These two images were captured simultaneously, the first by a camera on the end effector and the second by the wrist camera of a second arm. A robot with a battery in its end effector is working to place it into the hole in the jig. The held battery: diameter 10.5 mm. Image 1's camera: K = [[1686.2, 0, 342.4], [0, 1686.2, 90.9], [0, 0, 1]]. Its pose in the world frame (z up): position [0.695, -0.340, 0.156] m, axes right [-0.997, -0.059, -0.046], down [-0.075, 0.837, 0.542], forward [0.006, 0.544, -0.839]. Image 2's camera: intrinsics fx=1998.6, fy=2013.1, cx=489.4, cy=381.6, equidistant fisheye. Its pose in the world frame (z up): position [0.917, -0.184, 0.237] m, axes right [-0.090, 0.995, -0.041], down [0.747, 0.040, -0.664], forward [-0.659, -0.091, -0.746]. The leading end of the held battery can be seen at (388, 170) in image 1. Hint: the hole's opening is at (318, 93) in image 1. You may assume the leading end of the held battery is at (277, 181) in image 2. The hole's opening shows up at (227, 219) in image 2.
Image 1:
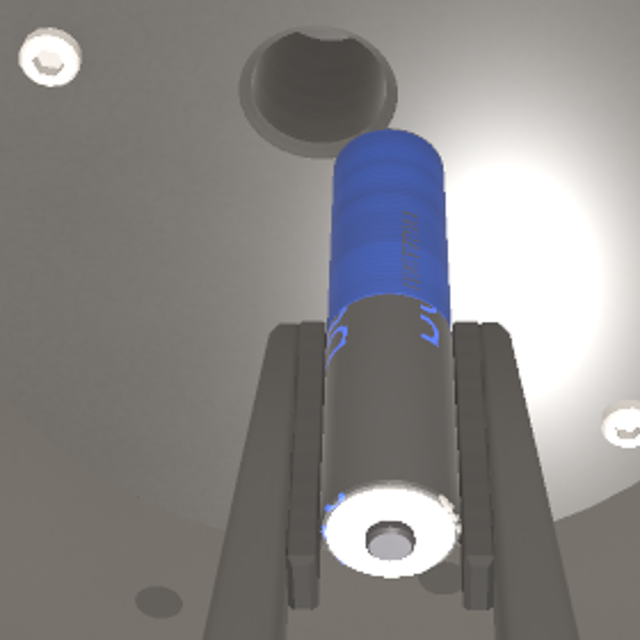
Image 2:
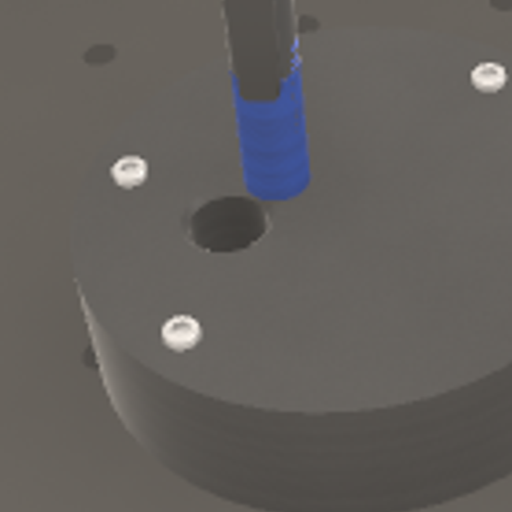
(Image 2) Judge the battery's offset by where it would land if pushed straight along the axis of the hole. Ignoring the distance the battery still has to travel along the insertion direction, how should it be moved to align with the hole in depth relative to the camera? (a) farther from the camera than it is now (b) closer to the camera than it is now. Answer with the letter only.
b

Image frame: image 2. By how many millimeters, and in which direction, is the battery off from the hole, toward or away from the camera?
5 mm away from the camera

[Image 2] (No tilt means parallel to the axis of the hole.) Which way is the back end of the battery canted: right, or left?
It's canted right.
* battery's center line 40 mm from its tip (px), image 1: (390, 492)
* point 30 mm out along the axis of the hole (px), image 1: (296, 301)
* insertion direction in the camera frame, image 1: [0.05, -0.54, 0.84]
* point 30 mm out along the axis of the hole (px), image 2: (200, 70)
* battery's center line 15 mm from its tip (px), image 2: (269, 106)
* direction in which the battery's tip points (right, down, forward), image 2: [0.01, 0.68, 0.73]
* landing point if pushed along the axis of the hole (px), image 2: (278, 188)
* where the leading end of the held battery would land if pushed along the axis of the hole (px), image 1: (388, 161)
